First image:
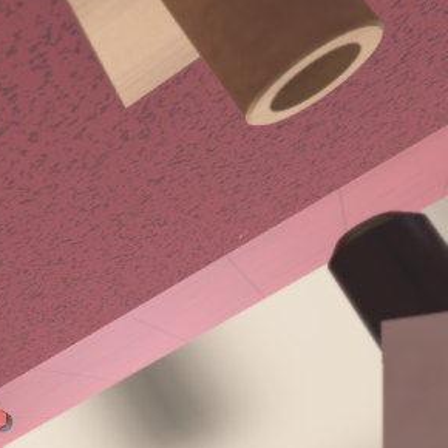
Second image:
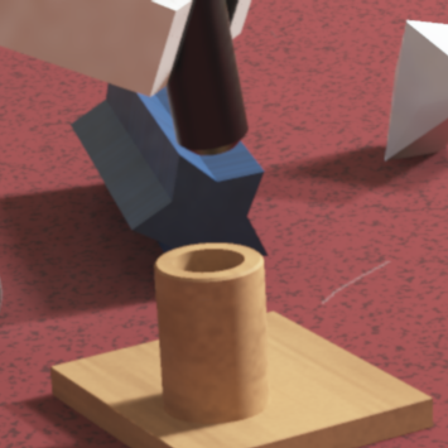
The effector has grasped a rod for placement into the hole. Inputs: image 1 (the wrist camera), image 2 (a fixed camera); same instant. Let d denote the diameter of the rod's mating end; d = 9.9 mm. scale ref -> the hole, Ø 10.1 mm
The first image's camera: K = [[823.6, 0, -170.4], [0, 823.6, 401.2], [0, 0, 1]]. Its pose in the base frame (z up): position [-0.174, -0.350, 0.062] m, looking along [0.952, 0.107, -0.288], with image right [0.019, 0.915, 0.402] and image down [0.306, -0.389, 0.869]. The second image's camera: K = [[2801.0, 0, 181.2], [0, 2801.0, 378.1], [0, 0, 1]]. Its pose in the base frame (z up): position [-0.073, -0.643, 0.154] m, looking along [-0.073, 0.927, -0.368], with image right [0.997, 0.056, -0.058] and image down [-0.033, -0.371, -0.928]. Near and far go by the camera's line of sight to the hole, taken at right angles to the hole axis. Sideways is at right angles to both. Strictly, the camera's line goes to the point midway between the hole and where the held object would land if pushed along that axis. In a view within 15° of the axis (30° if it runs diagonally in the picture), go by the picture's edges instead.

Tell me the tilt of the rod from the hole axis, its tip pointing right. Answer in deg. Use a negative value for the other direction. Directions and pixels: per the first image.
1.2

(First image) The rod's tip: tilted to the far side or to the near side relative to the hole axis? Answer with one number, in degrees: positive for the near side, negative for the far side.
-9.9

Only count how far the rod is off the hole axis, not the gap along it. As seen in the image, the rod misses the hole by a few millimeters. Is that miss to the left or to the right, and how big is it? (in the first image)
To the left, 4.3 mm

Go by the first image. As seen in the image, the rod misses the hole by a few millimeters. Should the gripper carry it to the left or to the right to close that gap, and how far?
To the right, 4.3 mm
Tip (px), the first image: (367, 230)
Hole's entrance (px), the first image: (314, 78)
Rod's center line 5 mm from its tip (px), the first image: (393, 268)
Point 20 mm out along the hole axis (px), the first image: (424, 224)
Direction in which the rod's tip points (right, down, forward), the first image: [-0.27, -0.87, 0.40]
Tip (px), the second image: (214, 145)
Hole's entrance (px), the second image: (208, 260)
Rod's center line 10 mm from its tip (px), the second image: (201, 77)
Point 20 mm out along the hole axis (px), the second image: (200, 121)
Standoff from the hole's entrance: 17.8 mm
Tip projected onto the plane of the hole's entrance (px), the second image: (221, 269)
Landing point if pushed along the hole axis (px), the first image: (274, 103)
